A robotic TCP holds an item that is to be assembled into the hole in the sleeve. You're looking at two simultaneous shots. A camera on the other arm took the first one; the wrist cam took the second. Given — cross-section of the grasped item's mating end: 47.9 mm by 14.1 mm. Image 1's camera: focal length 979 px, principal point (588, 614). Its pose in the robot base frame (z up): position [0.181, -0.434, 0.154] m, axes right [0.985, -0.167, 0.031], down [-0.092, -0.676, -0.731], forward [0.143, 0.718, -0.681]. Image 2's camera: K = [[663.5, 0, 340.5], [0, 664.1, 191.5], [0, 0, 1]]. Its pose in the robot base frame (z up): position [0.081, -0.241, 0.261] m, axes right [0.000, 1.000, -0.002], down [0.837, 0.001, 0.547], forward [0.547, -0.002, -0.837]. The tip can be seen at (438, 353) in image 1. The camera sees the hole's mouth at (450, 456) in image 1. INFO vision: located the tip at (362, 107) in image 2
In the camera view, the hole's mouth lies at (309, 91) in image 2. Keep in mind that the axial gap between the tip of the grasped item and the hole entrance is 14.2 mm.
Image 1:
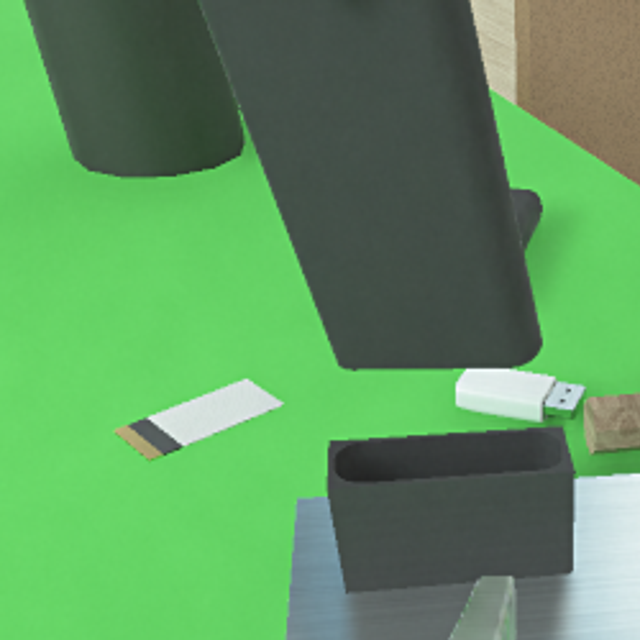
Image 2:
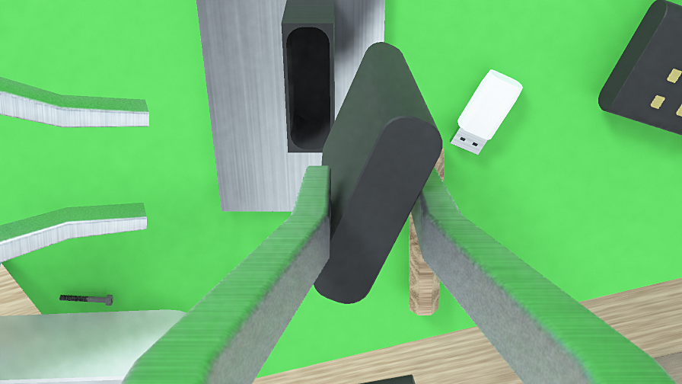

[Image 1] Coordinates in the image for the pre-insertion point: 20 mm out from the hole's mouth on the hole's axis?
(443, 373)
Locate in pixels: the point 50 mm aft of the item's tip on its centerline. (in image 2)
(367, 153)
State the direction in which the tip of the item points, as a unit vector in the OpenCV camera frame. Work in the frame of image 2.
[0.00, -0.38, 0.93]
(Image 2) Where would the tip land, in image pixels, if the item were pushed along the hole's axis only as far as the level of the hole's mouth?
(361, 90)
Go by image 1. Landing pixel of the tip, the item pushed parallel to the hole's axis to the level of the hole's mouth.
(443, 409)
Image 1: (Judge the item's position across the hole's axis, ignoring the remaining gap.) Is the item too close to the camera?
No.
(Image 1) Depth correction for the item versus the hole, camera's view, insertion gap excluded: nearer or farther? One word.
nearer
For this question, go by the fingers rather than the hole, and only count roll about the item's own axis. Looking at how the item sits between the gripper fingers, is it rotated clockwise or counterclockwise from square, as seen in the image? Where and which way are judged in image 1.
Clockwise
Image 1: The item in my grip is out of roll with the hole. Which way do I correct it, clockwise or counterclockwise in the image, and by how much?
Counterclockwise, by 23°.
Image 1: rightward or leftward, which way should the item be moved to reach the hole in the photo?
rightward
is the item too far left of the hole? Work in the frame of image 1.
yes
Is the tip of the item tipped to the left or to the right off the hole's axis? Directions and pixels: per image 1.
Right
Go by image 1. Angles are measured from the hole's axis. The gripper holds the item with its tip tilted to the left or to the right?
The tip is tilted to the right.
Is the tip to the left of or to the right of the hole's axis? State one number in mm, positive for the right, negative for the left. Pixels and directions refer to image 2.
+19.4
